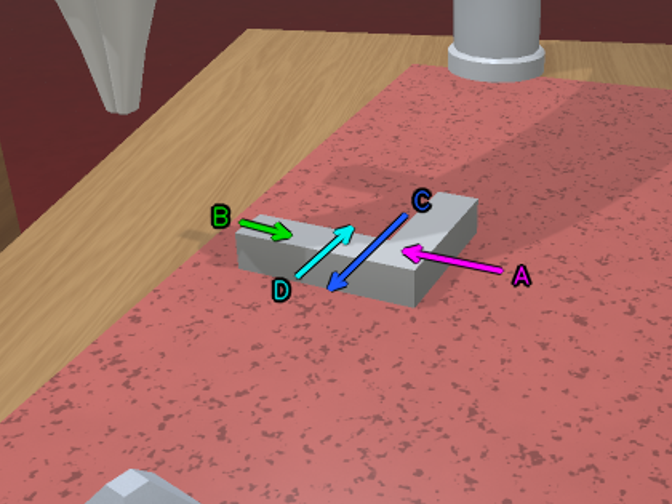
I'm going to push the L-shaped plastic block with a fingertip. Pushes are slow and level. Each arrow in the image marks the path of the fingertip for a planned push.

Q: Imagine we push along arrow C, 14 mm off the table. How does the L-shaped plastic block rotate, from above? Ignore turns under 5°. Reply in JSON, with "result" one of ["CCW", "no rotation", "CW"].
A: {"result": "no rotation"}
